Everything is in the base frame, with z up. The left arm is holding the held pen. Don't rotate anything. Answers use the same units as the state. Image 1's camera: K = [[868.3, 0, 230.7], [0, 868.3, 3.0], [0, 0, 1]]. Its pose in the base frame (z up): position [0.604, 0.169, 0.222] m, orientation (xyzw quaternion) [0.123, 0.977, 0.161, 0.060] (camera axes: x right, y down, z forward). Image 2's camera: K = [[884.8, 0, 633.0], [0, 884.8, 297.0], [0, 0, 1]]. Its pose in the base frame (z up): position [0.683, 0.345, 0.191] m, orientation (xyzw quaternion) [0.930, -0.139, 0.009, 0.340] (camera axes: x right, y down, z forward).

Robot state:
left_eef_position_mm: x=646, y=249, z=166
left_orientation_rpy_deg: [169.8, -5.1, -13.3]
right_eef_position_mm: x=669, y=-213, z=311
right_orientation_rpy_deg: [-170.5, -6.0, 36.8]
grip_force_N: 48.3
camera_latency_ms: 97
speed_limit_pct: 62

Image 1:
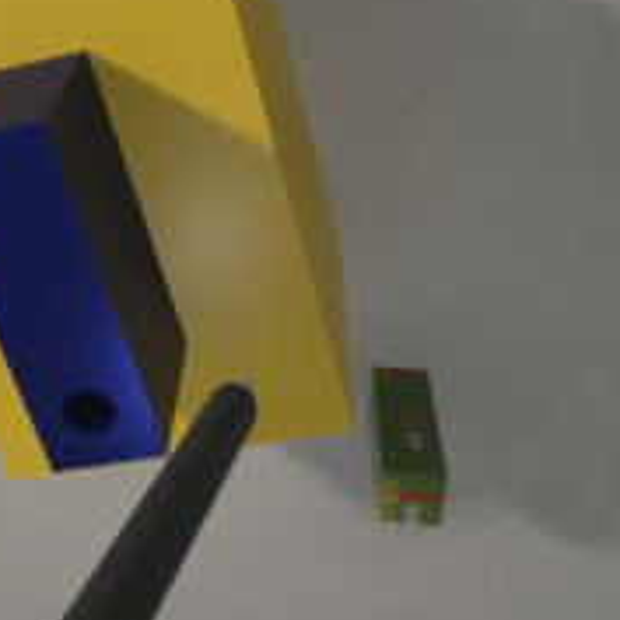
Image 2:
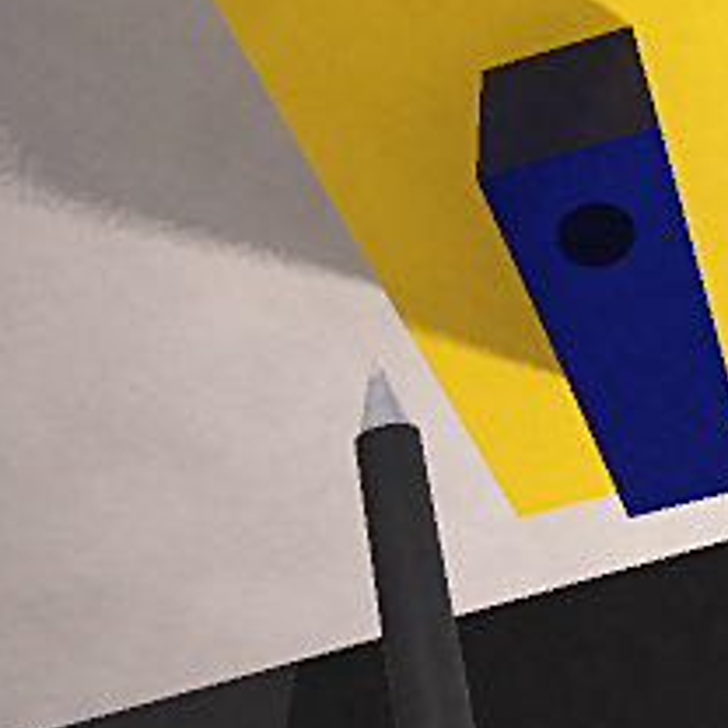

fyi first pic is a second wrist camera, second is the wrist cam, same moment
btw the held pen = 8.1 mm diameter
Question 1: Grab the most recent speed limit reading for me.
62%
